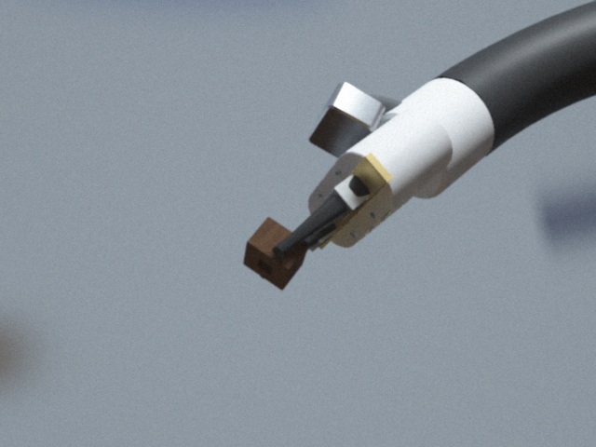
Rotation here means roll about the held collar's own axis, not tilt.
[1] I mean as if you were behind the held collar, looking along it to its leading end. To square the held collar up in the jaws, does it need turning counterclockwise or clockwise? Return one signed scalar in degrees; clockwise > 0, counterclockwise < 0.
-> -11
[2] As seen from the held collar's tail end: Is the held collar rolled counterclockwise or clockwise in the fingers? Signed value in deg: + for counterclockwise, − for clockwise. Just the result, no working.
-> -11
